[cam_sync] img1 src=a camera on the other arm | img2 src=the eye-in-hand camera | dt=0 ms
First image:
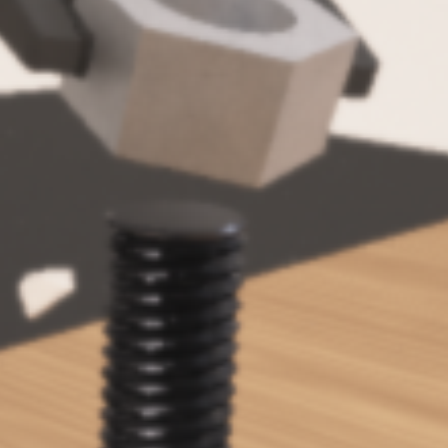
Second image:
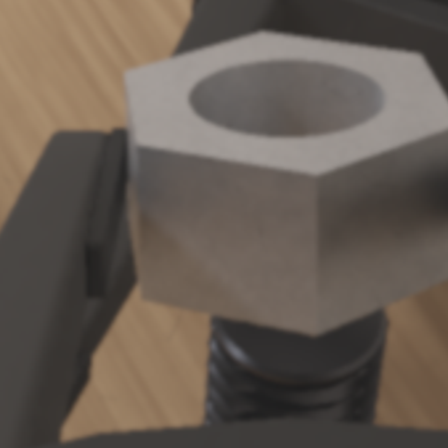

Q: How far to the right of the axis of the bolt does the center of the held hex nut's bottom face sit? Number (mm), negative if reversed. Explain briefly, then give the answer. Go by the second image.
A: Leading end at (287, 246), bolt at (300, 310)
Gap along the axis ≈ 11.9 mm
Pushed straight on, it lands at (279, 326)
Its miss has a component of 19.2 px left
Scale that way ≈ 9.17 px/mm
Offset = 19.2 / 9.17 = 2.1 mm
Answer: -2.1

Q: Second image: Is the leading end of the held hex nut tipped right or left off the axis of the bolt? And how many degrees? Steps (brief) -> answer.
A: Leading end at (287, 246)
10 mm back along its center line: (287, 159)
If it were straight, that would be at (294, 175)
The difference has a component of 8.9 px left
At about 9.74 px/mm, that's 8.9 / 9.74 = 0.9 mm
Its tail end leans asin(0.9 / 10) = 5° that way, so its leading end points right
Answer: Right, 5°

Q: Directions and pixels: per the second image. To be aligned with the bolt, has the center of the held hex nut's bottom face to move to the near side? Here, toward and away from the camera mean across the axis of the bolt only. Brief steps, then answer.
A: The second image: leading end at (287, 246), bolt at (300, 310)
The first image: leading end at (191, 124), bolt at (177, 214)
Let g be the gap along the axis, d the offset away from the second image's camera, and s the offset to the right in the second image
s ≈ -2.1 mm
In the second image it looks 6.3 mm out along the axis: 0.69 g + 0.72 d + 0.01 s = 6.3
In the first image it looks 12.3 mm out along the axis: 0.98 g - 0.21 d - 0.07 s = 12.3
Solving: g = 11.8 mm, d = -2.6 mm
Answer: No

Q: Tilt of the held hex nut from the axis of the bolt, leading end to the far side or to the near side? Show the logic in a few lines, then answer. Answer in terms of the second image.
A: If it were straight, the held hex nut would be seen about 46° from end-on
It's seen about 62° from end-on
Its tail end leans 62 - 46 = 16° to the far side, so its leading end points to the near side
Answer: Near side

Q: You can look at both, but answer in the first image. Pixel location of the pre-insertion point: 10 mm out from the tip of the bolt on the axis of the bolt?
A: (181, 141)

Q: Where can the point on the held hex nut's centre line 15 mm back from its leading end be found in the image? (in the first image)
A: (217, 17)

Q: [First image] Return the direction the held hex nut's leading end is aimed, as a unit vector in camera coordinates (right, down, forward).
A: [-0.21, 0.79, 0.57]

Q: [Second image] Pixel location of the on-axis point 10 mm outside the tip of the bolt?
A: (307, 244)

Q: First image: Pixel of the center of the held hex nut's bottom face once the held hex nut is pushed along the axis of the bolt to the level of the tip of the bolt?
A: (186, 210)

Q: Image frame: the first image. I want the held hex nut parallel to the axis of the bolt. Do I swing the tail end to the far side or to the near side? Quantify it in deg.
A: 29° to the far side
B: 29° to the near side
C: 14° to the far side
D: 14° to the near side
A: C

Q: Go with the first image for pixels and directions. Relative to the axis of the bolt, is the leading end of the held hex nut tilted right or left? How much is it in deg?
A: Left, 10°
